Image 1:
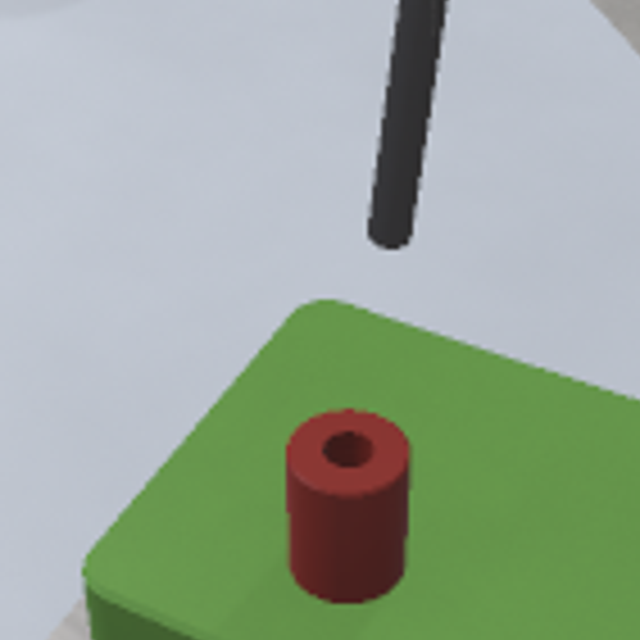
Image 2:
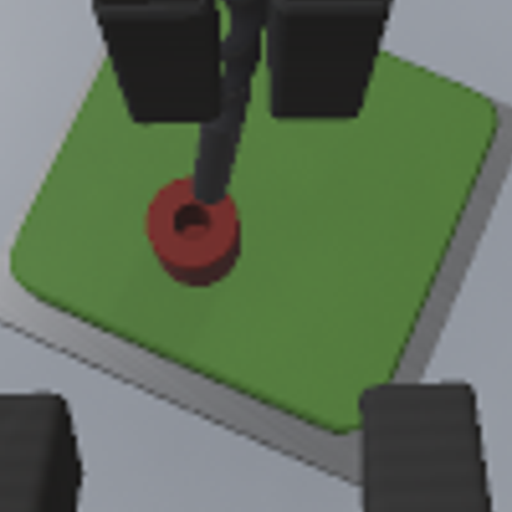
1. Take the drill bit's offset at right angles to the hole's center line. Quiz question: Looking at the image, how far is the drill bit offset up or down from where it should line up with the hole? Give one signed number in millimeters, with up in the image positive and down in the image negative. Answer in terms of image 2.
-2.4 mm

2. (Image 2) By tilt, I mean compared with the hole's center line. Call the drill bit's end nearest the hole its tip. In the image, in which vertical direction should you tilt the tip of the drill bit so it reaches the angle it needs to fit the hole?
Up

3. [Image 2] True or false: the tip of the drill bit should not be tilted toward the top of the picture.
False

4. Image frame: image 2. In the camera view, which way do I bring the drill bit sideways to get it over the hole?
To the left

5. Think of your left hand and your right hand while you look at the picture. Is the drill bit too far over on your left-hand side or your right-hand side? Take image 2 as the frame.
It's too far over on the right-hand side.

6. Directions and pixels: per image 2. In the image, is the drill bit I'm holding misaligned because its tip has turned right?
No

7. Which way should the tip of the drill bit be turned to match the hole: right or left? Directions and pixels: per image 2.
Right

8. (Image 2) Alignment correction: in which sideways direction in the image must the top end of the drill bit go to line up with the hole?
Left
